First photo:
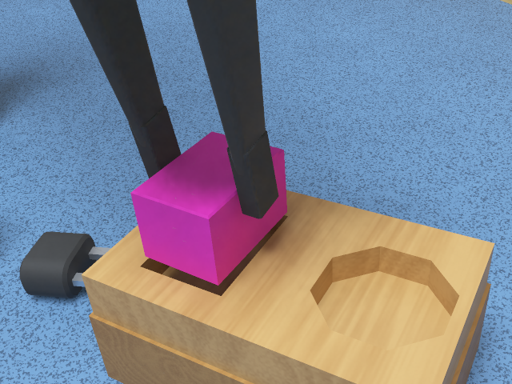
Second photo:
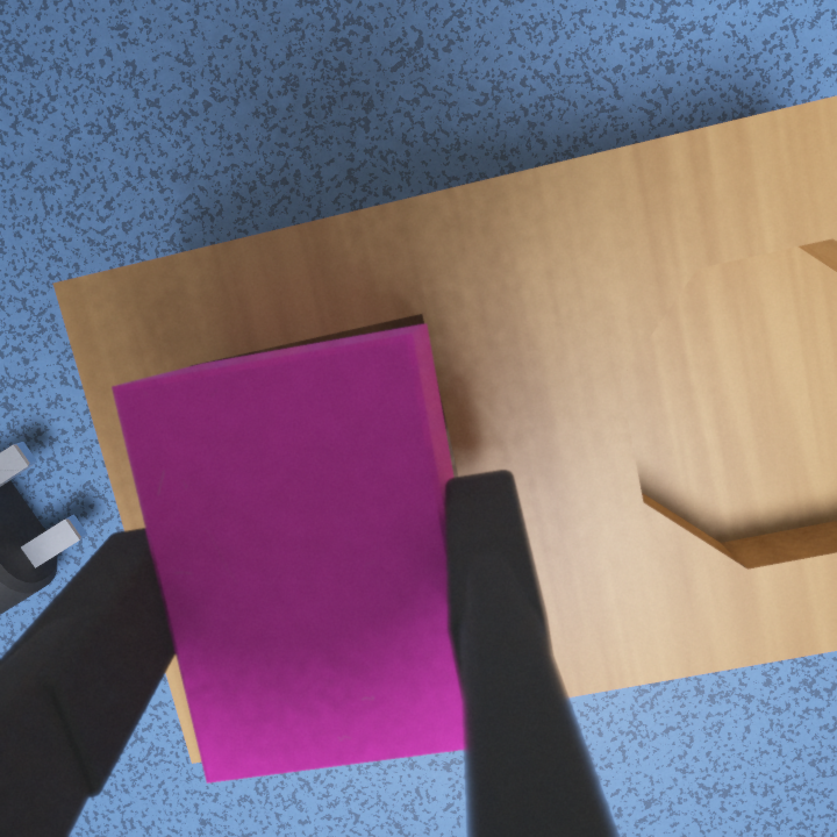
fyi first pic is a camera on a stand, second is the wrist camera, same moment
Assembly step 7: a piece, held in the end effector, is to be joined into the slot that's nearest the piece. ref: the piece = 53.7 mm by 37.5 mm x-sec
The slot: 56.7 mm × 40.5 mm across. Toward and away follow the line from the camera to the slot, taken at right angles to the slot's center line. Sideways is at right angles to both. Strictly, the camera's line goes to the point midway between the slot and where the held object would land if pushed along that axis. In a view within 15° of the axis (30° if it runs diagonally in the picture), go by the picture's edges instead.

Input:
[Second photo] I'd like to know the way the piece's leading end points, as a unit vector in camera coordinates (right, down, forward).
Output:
[0.06, -0.16, 0.99]
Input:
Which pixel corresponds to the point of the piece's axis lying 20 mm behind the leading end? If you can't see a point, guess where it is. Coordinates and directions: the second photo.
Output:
(323, 538)
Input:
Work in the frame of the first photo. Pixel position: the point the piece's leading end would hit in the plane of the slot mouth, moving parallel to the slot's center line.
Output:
(219, 240)
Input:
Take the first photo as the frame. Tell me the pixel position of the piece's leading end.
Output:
(219, 234)
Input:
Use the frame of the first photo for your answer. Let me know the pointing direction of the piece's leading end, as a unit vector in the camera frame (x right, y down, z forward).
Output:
[0.07, 0.82, 0.56]
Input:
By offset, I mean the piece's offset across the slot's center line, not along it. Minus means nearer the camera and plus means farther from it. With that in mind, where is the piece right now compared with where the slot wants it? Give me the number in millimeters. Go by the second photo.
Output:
-1.1 mm
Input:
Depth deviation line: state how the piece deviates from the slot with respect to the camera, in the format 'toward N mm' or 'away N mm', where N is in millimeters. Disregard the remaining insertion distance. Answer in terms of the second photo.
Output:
toward 1.1 mm
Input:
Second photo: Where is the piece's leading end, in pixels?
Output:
(345, 500)
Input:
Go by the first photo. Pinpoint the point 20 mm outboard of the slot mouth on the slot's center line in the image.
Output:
(211, 203)
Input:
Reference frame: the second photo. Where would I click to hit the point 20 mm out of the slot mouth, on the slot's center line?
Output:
(321, 537)
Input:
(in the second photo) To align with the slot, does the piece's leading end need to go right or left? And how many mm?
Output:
0.2 mm left
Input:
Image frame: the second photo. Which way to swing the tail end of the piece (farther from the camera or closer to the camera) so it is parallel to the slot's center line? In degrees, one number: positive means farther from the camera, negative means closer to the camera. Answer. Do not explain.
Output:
0
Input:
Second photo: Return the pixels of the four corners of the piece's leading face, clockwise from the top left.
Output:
(209, 366), (423, 329), (476, 630), (274, 659)
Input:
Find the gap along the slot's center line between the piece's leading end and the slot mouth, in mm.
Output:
3.0
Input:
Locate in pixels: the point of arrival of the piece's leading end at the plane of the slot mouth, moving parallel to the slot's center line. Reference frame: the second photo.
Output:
(348, 496)
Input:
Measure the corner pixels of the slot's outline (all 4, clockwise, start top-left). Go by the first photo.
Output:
(139, 266), (213, 195), (288, 216), (221, 296)
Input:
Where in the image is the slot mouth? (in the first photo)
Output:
(217, 240)
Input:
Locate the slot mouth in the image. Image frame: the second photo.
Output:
(343, 500)
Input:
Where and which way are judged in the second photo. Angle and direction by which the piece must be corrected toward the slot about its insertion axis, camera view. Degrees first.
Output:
2° counterclockwise
